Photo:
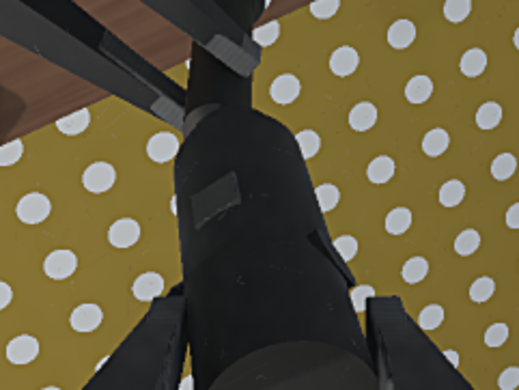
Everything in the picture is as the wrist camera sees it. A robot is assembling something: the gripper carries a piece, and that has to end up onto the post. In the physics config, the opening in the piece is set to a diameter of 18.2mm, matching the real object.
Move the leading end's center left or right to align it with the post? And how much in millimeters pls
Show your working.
Leading end at (233, 146), post at (216, 131)
Gap along the axis ≈ 9.6 mm
Pushed straight on, it lands at (234, 120)
Its miss has a component of 17.3 px right
Scale that way ≈ 4.06 px/mm
Offset = 17.3 / 4.06 = 4.3 mm
Answer: left, 4.3 mm
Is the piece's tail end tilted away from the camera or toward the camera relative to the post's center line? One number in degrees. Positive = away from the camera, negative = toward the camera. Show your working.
Leading end at (233, 146)
50 mm back along its center line: (262, 281)
If it were straight, that would be at (226, 315)
The difference has a component of 31.2 px toward the camera
At about 3.78 px/mm, that's 31.2 / 3.78 = 8.3 mm
Its tail end leans asin(8.3 / 50) = 10° that way, so its leading end points away from the camera
Answer: -10
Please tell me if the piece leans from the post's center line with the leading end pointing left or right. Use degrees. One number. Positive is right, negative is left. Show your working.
Leading end at (233, 146)
50 mm back along its center line: (262, 281)
If it were straight, that would be at (226, 315)
The difference has a component of 33.3 px right
At about 5.26 px/mm, that's 33.3 / 5.26 = 6.3 mm
Its tail end leans asin(6.3 / 50) = 7° that way, so its leading end points left
Answer: -7
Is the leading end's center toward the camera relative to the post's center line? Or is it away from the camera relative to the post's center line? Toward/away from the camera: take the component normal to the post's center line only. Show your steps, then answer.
Leading end at (233, 146), post at (216, 131)
Gap along the axis ≈ 9.6 mm
Pushed straight on, it lands at (234, 120)
Its miss has a component of 12.0 px toward the camera
Scale that way ≈ 3.24 px/mm
Offset = 12.0 / 3.24 = 3.7 mm
Answer: toward
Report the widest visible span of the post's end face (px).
70 px
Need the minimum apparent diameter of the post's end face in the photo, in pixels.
55 px
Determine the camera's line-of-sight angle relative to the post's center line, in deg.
39°
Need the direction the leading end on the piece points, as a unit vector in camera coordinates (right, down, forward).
[-0.12, -0.31, 0.94]
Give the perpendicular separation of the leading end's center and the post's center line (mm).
5.6 mm
